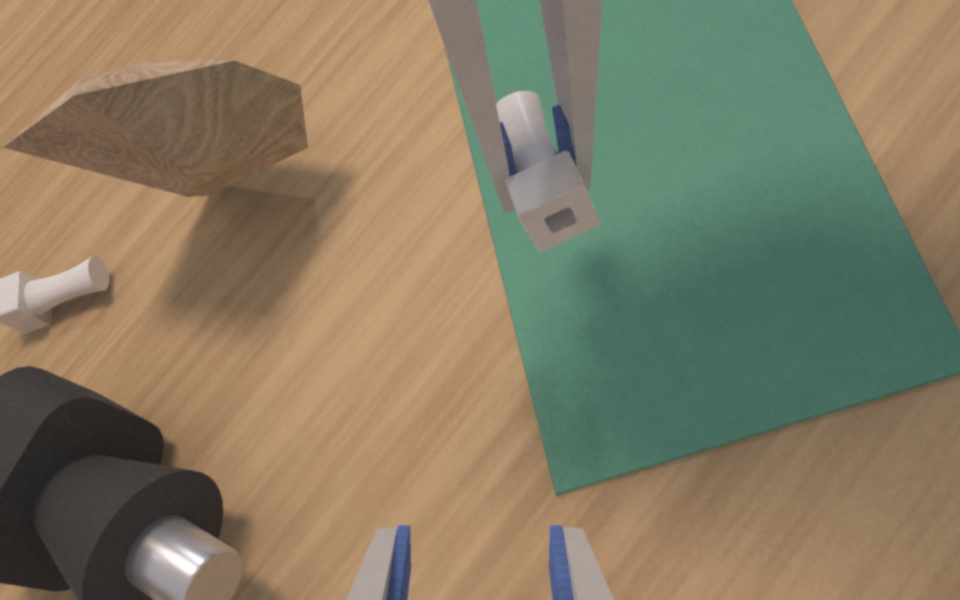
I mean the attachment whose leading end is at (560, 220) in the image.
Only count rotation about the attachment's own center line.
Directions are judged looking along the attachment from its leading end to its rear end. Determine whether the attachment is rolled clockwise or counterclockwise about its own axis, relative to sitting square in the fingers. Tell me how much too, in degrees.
Counterclockwise, 12.4°
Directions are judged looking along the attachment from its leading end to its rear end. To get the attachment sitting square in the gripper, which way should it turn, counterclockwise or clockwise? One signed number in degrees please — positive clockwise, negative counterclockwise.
12.4
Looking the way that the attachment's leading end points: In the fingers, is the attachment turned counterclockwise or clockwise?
Clockwise
